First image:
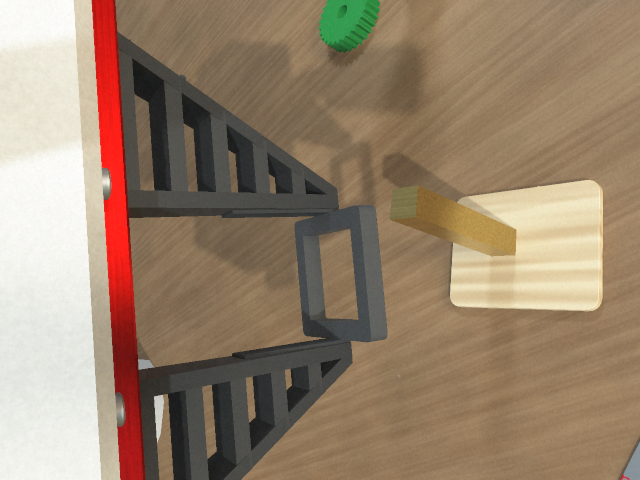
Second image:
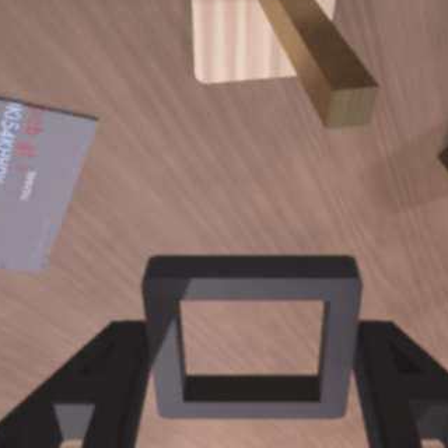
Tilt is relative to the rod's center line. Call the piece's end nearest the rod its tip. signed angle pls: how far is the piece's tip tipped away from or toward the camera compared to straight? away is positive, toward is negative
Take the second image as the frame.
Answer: +16°

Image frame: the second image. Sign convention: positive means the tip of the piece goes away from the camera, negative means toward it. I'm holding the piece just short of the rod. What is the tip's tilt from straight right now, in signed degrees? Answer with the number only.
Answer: 16

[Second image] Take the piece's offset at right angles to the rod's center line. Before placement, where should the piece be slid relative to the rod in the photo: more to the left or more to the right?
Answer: It should be slid more to the right.

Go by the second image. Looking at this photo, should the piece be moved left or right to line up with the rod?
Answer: It should be moved right.

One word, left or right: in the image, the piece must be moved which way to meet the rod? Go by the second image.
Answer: right

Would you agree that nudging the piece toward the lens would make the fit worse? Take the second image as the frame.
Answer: No

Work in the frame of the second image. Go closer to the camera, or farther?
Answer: Closer.

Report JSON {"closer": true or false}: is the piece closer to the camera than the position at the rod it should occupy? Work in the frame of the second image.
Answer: {"closer": false}

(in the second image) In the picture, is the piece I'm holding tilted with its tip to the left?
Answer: No

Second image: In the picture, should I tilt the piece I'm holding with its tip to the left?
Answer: Yes

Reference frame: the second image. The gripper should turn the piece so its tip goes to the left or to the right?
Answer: So the tip goes to the left.
